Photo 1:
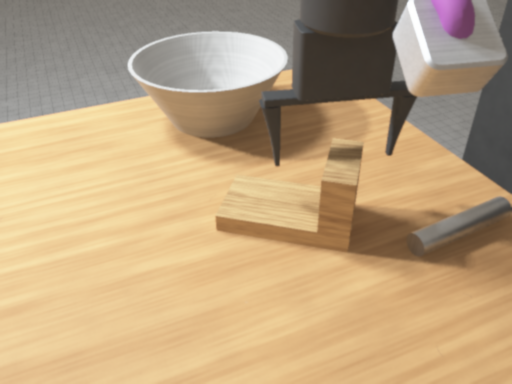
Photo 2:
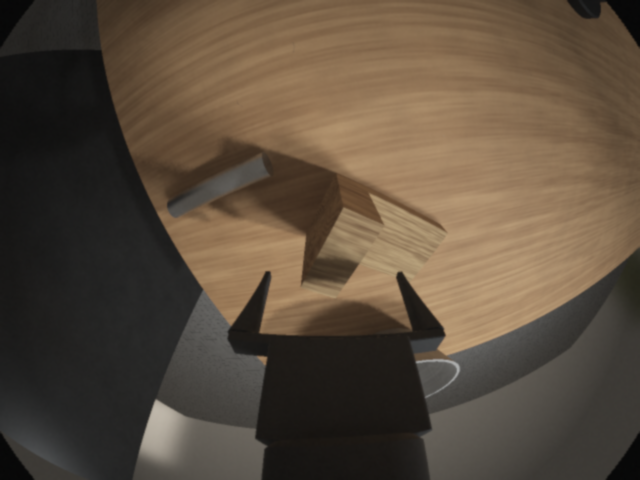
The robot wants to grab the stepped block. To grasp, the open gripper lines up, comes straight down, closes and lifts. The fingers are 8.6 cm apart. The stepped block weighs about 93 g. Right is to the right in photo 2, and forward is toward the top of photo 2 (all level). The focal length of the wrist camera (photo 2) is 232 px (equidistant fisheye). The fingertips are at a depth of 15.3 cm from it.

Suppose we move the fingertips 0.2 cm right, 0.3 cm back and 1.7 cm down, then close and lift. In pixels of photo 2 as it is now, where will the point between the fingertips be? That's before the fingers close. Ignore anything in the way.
(336, 263)

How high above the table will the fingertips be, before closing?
3.0 cm

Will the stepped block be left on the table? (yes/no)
yes

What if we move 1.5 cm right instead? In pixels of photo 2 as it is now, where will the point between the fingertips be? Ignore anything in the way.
(357, 275)
